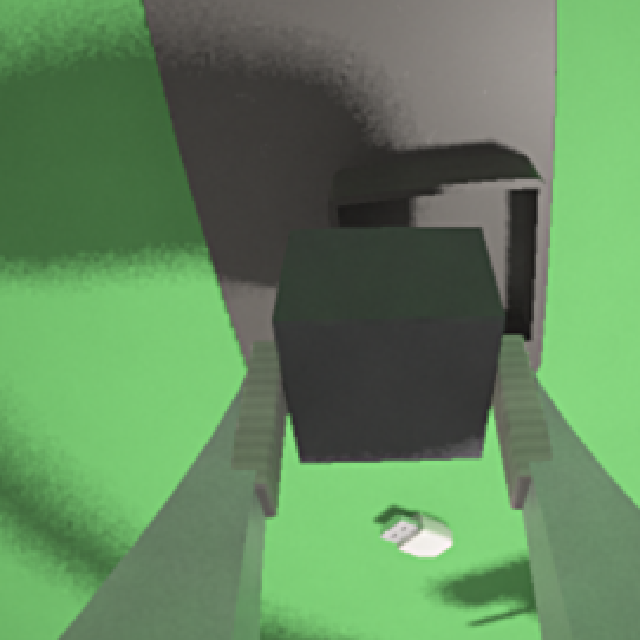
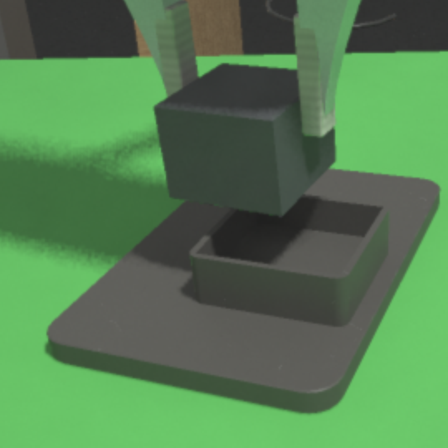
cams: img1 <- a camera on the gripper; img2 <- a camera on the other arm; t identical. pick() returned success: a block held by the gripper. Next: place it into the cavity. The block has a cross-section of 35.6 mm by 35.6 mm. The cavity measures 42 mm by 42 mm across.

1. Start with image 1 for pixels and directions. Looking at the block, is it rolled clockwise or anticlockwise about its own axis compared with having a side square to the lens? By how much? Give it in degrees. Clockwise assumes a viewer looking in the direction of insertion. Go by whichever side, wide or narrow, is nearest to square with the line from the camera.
Clockwise, 1 deg
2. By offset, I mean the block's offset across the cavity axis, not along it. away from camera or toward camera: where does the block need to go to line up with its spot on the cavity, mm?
away from camera, 5 mm
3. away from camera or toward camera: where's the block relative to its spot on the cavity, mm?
toward camera, 5 mm
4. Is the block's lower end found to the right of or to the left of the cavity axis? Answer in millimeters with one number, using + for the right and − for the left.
-13
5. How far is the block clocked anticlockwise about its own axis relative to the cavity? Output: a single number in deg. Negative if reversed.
-6
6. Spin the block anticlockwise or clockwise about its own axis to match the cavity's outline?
Anticlockwise
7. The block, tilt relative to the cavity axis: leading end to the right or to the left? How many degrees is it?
Right, 1 deg
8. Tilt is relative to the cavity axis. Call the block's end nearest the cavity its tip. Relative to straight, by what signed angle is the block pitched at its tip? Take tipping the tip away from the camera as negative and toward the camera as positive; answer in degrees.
+2°
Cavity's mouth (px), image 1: (444, 279)
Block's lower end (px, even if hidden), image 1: (386, 300)
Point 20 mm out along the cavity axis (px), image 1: (455, 335)
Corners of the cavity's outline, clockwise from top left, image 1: (336, 206), (539, 187), (532, 341), (363, 359)
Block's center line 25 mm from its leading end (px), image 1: (389, 390)
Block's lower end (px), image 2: (255, 180)
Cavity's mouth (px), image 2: (293, 229)
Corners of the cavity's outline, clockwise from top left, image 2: (254, 191), (383, 206), (340, 275), (195, 253)
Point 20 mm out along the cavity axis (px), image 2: (290, 164)
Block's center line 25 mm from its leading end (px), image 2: (245, 96)
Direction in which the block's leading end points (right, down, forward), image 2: [0.07, 0.83, 0.56]
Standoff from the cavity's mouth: 12 mm
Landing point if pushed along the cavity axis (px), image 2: (257, 217)
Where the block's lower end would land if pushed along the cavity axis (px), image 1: (384, 269)
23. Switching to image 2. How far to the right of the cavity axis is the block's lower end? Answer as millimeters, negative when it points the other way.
-10
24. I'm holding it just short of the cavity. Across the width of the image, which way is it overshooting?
To the left.
